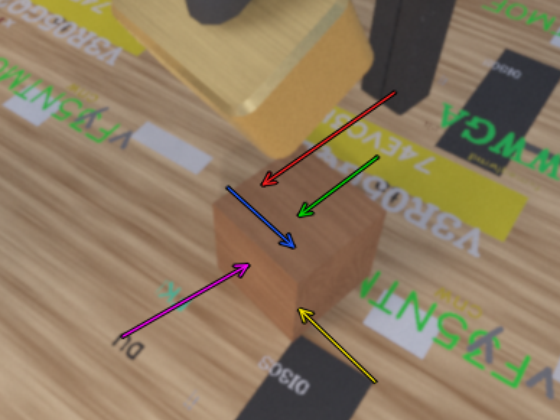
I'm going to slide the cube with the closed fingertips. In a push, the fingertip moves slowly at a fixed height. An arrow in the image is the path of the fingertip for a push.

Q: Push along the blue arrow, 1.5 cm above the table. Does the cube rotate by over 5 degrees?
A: No.
